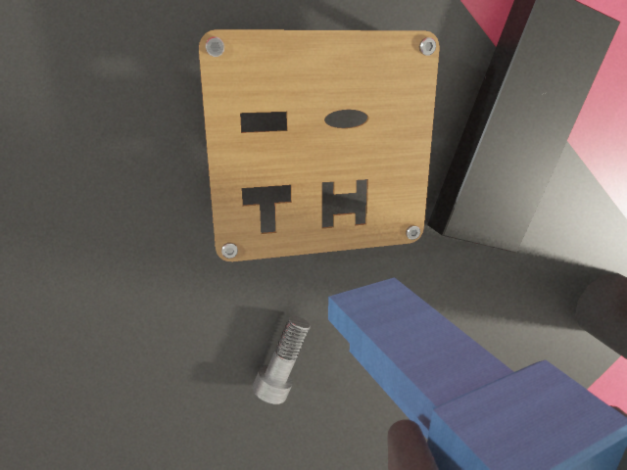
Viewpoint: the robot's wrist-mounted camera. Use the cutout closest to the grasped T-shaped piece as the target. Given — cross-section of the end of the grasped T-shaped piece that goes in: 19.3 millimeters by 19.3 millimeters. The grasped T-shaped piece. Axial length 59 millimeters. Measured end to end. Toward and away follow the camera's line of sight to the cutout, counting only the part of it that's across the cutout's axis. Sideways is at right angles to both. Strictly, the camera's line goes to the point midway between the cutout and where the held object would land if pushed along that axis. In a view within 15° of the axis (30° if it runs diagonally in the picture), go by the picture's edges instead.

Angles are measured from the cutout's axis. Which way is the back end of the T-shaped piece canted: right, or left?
It's canted right.
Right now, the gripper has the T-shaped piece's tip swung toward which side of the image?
Left
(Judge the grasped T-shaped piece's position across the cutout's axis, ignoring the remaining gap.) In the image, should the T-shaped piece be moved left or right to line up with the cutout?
Left
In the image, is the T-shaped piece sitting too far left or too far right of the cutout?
Right
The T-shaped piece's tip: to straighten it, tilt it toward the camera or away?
Away, by 11°.
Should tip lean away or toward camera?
away
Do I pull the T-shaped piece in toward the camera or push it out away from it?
Pull it in toward the camera, 8.2 mm.
